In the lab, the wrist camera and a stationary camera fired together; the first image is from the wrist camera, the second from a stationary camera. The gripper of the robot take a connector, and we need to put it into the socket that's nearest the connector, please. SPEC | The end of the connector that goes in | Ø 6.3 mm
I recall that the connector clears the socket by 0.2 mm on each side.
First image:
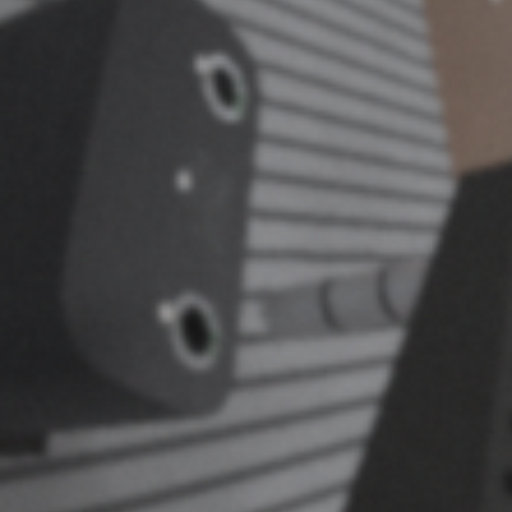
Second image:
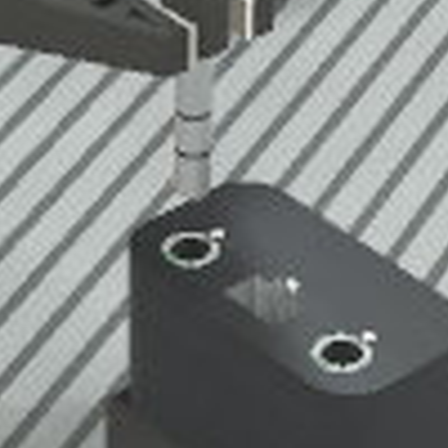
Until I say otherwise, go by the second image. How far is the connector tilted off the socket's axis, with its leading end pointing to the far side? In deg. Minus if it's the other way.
-0.2
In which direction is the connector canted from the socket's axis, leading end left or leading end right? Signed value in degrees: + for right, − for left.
-0.2
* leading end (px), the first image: [271, 315]
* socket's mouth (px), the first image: [195, 331]
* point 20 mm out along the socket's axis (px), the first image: [329, 306]
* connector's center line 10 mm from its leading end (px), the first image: [342, 302]
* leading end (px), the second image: [192, 192]
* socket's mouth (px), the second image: [190, 249]
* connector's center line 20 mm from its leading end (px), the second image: [193, 92]
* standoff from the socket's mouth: 12 mm
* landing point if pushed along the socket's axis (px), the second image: [191, 249]
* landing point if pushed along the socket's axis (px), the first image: [195, 329]
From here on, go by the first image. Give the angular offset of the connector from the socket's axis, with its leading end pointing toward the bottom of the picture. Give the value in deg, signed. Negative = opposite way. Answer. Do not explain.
0.2
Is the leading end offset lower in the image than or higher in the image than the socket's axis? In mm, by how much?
0 mm
